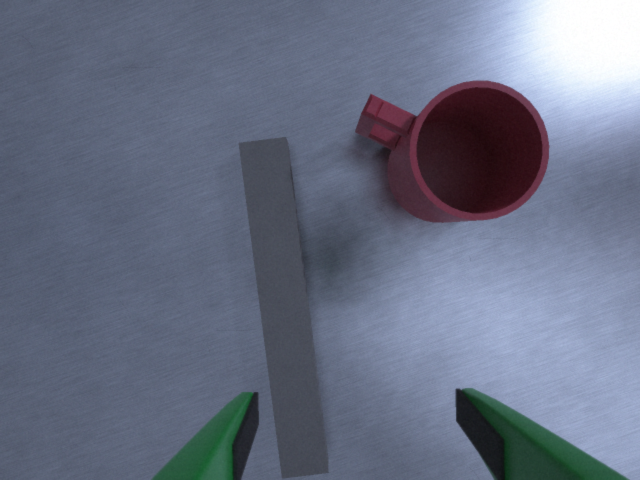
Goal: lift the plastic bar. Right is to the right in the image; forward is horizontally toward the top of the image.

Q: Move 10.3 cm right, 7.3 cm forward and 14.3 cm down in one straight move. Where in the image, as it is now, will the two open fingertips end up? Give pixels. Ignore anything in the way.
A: (459, 200) and (559, 199)

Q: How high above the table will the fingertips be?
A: 3.8 cm

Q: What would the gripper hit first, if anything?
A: The mug
